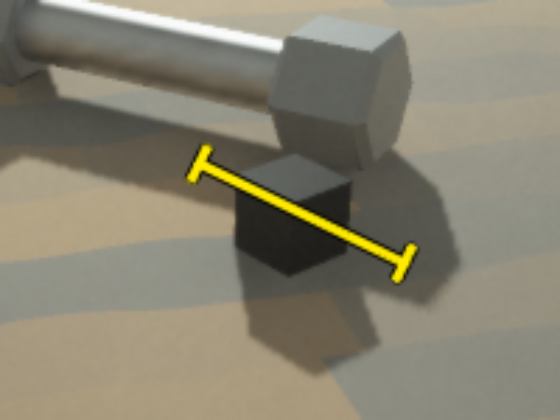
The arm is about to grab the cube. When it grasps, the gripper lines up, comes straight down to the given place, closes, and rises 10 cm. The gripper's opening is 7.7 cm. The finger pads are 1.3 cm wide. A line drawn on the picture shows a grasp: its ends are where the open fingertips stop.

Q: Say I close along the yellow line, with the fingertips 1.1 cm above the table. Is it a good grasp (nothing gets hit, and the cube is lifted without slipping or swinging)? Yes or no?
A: Yes
